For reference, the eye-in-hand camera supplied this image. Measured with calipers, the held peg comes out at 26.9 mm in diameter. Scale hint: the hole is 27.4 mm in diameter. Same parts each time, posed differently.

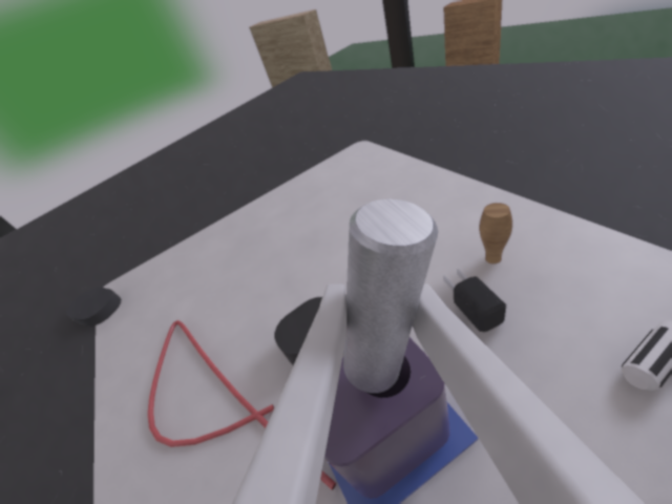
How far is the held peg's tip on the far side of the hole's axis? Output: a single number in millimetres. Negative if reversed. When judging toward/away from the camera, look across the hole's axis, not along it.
-1
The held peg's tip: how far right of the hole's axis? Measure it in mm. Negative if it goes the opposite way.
-5

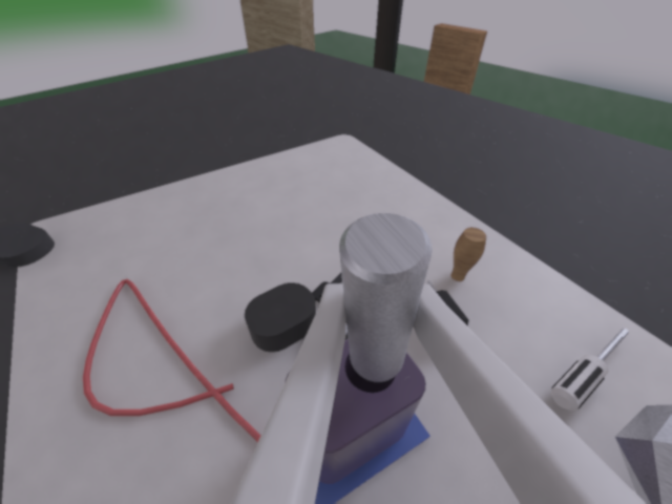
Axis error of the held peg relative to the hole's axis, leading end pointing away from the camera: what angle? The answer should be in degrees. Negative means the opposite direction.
8
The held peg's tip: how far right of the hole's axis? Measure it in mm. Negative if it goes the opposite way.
2

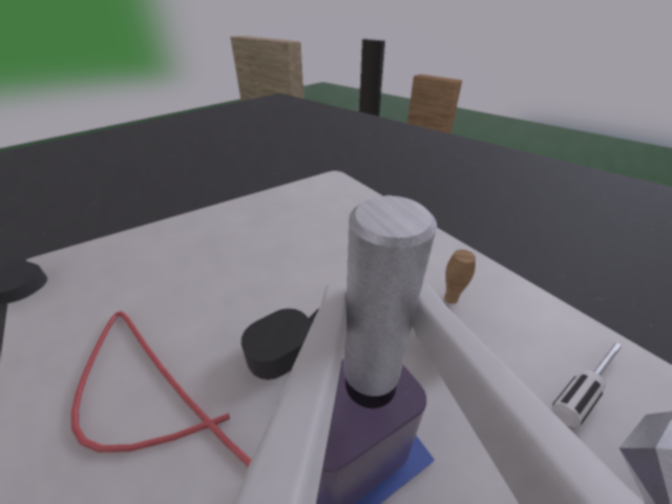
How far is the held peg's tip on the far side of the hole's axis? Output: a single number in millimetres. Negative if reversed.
-5
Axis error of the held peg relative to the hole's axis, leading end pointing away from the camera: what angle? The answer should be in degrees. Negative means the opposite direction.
2
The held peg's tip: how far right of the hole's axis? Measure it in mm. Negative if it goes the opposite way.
0

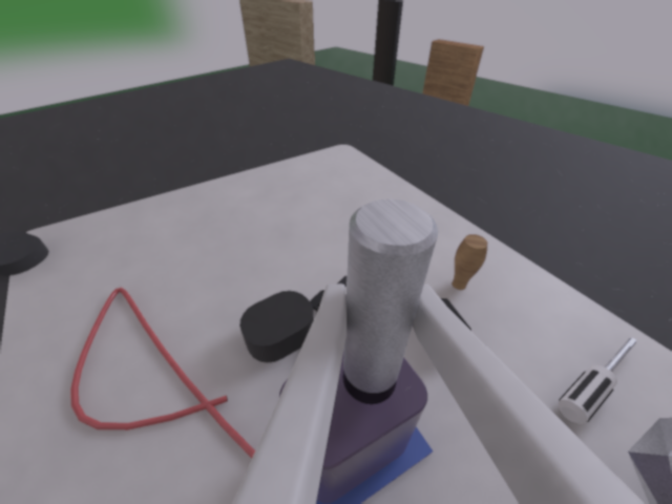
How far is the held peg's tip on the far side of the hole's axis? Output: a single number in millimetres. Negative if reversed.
0
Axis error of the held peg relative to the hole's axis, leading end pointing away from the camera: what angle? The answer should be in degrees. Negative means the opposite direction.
0
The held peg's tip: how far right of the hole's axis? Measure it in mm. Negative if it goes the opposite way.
0

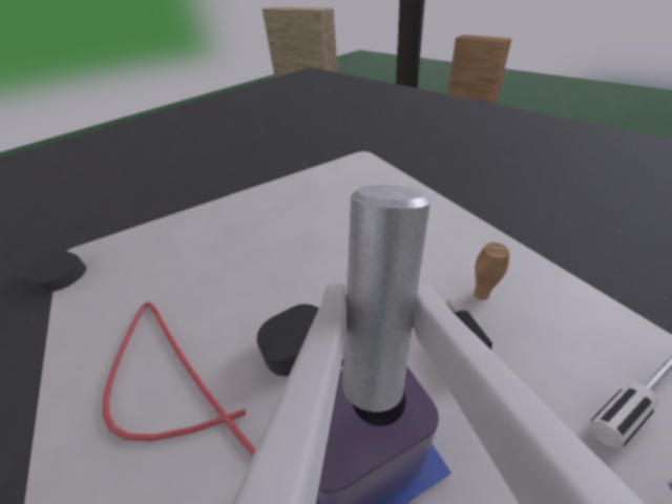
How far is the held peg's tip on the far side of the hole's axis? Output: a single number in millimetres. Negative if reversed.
-6
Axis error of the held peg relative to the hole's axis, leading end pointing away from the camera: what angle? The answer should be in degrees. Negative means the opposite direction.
-19
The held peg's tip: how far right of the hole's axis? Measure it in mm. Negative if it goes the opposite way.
-3
